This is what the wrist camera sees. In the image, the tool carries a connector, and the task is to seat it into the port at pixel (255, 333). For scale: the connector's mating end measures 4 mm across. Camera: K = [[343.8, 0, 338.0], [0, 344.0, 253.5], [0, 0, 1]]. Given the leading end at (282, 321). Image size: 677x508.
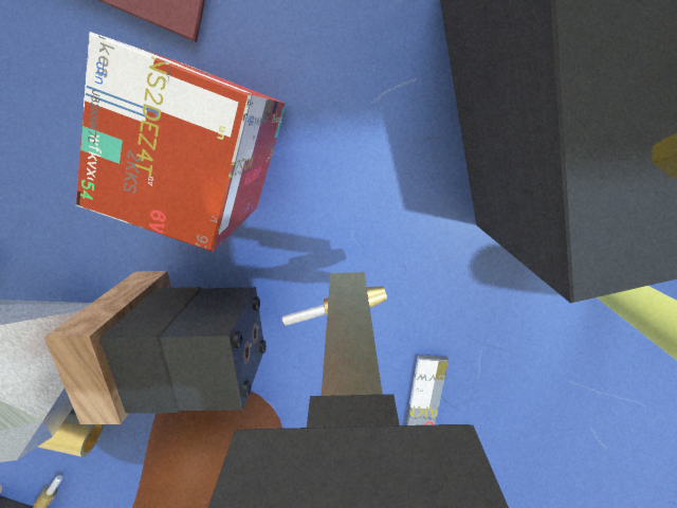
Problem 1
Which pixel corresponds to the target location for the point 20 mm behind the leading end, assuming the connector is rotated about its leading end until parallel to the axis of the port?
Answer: (333, 320)
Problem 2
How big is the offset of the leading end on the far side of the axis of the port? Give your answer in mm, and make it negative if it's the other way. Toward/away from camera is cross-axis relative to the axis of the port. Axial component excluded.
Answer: -18.3
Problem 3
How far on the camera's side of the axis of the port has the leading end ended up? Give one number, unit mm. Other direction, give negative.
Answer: 18.3
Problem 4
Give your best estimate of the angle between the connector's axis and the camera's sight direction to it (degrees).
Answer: 76
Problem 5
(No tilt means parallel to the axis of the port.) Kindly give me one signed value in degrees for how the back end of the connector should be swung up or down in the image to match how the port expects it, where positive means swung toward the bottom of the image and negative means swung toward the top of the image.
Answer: +14°
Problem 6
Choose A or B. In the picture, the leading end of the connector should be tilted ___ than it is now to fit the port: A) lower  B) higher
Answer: B
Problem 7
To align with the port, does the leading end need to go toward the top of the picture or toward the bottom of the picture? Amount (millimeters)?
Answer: 4.7 mm down
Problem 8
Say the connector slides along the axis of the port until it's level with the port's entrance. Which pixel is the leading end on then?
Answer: (242, 322)
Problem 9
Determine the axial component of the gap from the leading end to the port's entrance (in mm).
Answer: 16.1
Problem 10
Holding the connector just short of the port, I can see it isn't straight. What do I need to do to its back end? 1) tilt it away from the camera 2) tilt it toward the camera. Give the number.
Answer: 1
